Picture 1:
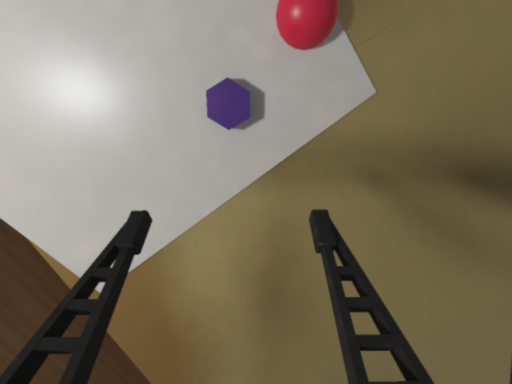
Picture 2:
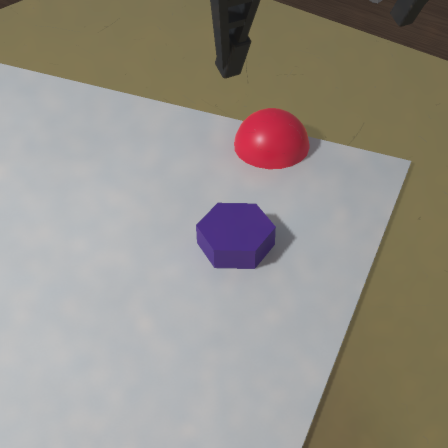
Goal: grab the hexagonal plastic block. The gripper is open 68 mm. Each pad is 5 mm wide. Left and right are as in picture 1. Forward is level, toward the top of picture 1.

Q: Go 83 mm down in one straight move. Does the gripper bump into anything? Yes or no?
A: No
